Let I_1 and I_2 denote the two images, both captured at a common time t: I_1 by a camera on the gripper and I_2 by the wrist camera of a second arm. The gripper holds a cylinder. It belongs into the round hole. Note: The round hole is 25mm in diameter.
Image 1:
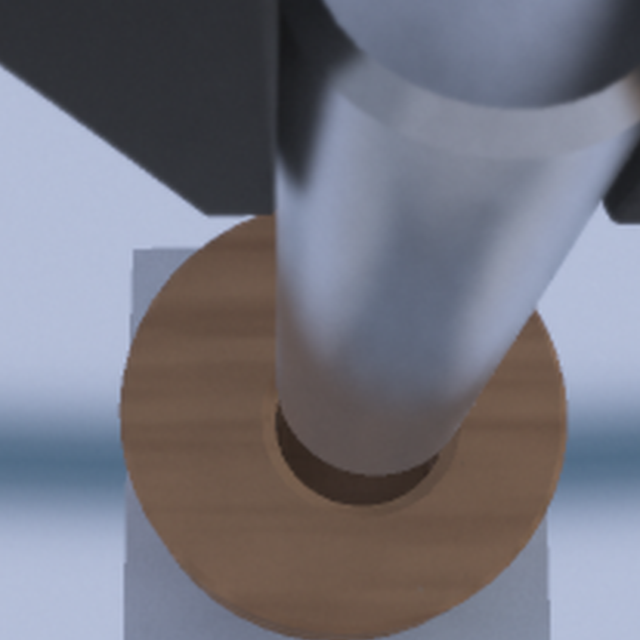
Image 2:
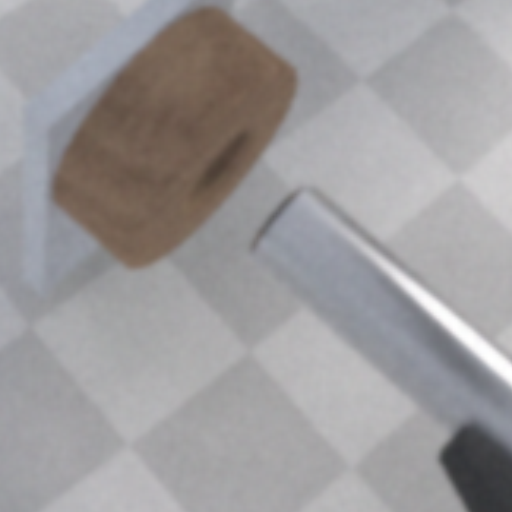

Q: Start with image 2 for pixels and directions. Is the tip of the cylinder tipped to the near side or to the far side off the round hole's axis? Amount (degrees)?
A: 0°
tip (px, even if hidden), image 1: [372, 384]
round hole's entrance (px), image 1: [361, 419]
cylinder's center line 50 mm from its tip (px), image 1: [414, 240]
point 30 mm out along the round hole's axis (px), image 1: [378, 360]
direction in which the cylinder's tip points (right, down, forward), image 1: [0.00, 0.17, 0.99]
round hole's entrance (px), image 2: [221, 171]
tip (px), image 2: [277, 218]
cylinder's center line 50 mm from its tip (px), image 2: [427, 348]
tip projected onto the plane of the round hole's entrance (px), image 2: [221, 170]
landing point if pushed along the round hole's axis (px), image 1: [362, 419]
